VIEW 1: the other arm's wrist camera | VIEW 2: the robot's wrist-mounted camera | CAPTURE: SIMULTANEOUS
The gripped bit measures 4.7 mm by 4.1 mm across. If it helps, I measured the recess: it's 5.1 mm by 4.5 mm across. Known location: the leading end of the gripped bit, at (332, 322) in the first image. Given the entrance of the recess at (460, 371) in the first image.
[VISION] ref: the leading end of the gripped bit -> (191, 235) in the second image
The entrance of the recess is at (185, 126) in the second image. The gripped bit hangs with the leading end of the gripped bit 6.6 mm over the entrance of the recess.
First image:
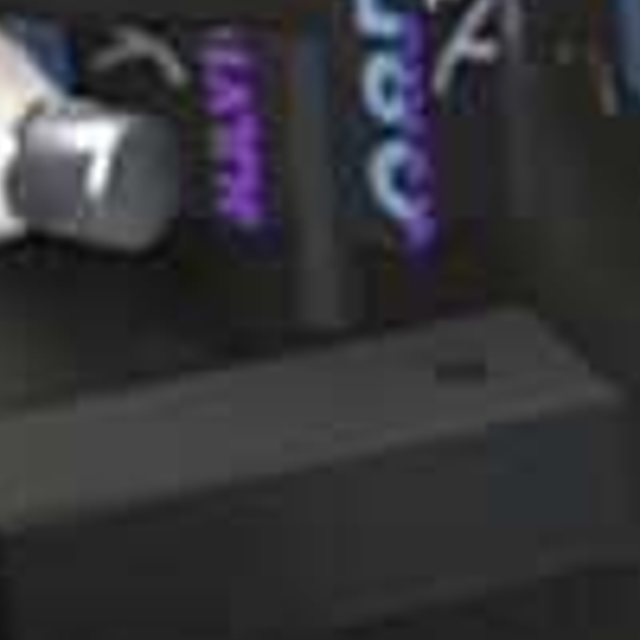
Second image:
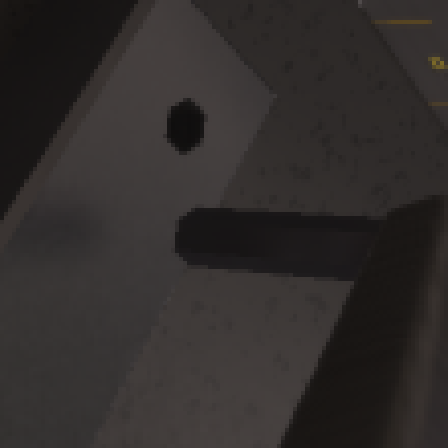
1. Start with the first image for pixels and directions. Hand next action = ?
Move the gripped bit 9.3 mm right and 4.1 mm away from the camera. Then slide it straight in.
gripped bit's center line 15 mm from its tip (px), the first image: (315, 133)
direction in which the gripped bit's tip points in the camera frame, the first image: [0.08, 0.90, 0.42]
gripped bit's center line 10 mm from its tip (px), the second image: (282, 243)
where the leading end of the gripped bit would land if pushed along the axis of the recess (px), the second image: (136, 231)
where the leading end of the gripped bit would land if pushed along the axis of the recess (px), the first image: (339, 403)
